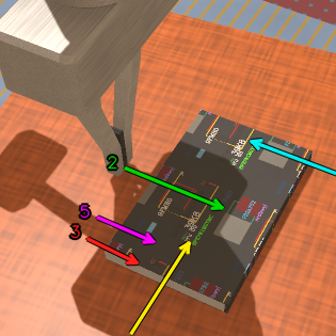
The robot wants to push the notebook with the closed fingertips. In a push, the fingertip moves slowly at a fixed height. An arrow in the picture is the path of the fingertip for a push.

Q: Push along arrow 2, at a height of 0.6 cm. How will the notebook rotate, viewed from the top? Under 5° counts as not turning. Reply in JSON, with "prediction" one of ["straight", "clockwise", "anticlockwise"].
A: {"prediction": "straight"}

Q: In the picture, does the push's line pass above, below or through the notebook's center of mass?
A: Through it
